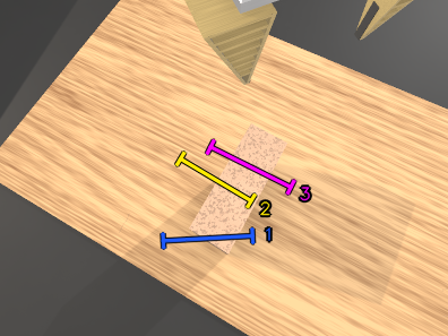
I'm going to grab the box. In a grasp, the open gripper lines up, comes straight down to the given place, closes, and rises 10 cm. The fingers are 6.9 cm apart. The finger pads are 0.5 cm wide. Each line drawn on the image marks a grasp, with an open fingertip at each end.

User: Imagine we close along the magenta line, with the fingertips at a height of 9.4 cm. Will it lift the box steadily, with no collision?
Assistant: Yes.
